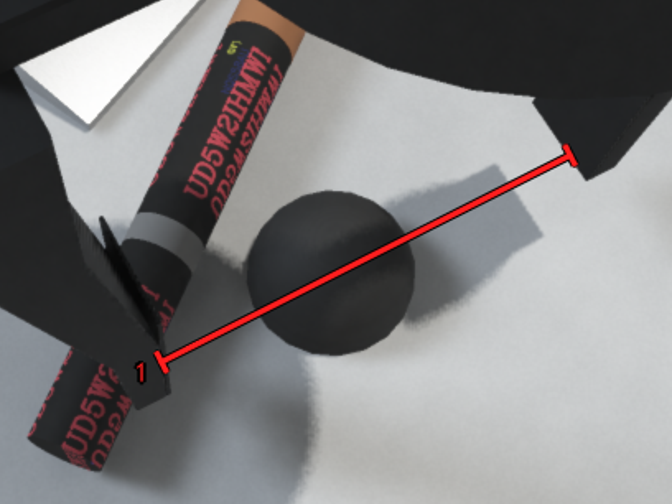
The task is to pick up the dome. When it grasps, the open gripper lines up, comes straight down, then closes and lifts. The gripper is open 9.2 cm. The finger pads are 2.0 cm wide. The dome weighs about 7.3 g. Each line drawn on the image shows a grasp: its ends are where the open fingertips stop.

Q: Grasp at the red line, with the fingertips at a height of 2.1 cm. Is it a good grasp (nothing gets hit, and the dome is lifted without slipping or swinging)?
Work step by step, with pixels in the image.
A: Open fingertips: (161, 362) and (570, 155)
Way in: clear.
Between the pads: nothing. They close 0.3 cm short of it.
Answer: No.
